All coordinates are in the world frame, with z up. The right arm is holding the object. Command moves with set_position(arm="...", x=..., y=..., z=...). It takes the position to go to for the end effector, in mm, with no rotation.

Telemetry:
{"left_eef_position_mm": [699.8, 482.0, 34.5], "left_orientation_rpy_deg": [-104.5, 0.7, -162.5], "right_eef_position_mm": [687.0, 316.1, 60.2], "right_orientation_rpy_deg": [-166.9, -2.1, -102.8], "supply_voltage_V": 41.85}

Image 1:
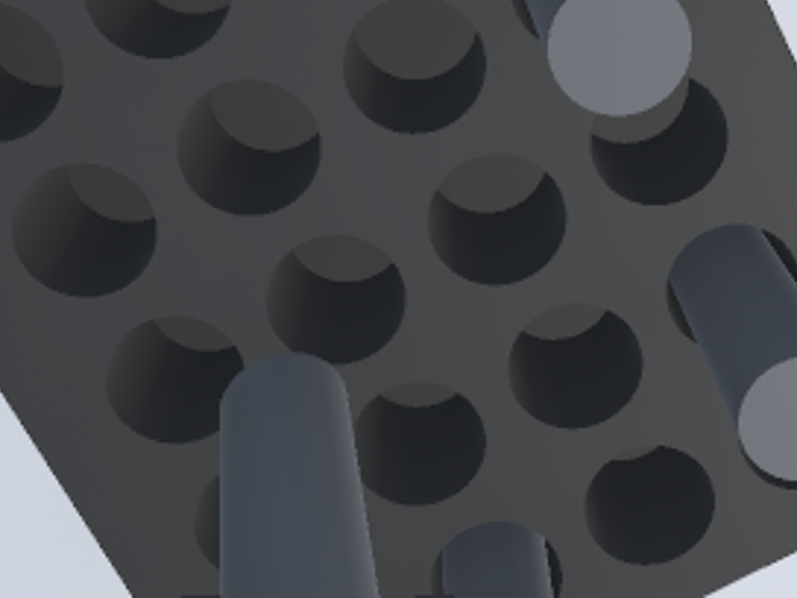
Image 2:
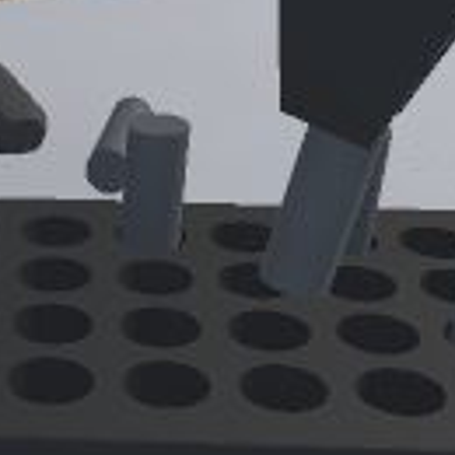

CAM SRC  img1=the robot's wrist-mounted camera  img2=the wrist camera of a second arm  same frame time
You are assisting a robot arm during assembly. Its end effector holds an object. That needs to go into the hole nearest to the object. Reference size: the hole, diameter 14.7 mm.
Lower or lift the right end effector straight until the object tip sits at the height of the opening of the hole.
set_position(arm="right", x=687.0, y=316.1, z=48.2)
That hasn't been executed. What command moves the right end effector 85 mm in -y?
set_position(arm="right", x=687.0, y=231.1, z=60.2)
